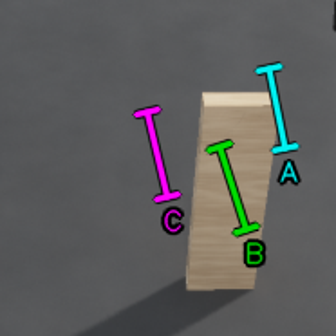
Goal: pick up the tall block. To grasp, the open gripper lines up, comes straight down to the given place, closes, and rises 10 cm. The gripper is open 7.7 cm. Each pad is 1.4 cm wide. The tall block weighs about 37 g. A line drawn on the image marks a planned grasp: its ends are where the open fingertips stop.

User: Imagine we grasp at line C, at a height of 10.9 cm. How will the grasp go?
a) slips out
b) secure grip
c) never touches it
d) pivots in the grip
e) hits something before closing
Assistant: c
